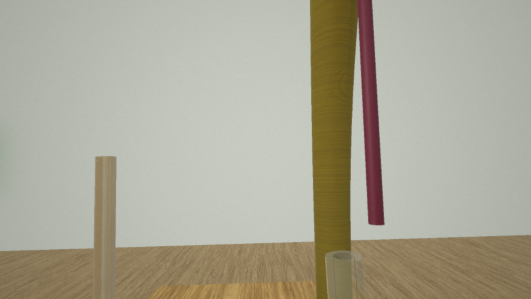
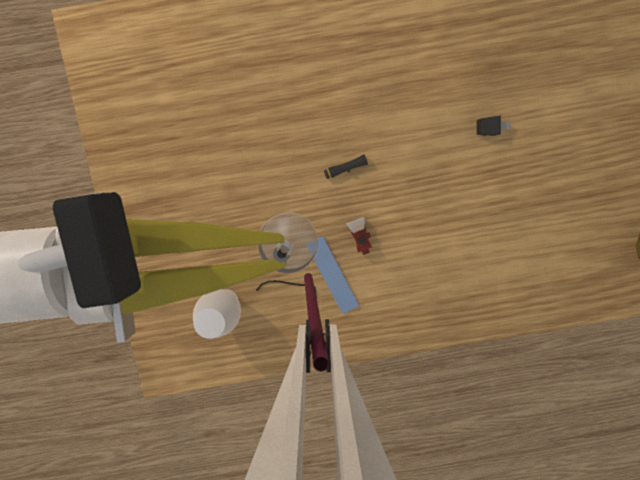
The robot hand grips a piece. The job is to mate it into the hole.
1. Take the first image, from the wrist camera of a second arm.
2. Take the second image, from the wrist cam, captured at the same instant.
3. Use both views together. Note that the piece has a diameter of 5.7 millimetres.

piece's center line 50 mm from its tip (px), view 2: (311, 298)
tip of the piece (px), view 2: (308, 277)
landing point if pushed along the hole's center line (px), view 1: (377, 240)
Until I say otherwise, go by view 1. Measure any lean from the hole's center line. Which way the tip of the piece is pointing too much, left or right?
It points too much to the left.
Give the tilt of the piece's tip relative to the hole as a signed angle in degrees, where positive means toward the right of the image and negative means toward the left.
-2°
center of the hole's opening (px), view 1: (343, 256)
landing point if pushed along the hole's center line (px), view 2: (308, 275)
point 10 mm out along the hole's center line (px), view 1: (341, 224)
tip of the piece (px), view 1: (376, 224)
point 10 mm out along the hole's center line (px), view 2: (280, 255)
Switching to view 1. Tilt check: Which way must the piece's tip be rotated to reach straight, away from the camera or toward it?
The tip must be rotated 3° away from the camera.
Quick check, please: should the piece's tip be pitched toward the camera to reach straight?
No
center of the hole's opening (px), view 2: (281, 253)
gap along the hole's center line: 6.1 mm
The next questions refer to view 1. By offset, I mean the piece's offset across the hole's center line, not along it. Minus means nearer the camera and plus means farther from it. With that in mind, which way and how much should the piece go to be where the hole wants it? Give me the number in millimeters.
-19.9 mm
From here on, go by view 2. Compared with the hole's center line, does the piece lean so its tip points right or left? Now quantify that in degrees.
left, 3 degrees
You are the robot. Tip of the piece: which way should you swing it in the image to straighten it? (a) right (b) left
a
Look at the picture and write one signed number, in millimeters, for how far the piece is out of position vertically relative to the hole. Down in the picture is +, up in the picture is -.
+14.7 mm
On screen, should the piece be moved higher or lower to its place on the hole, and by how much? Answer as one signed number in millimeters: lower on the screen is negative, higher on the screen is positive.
+14.7 mm
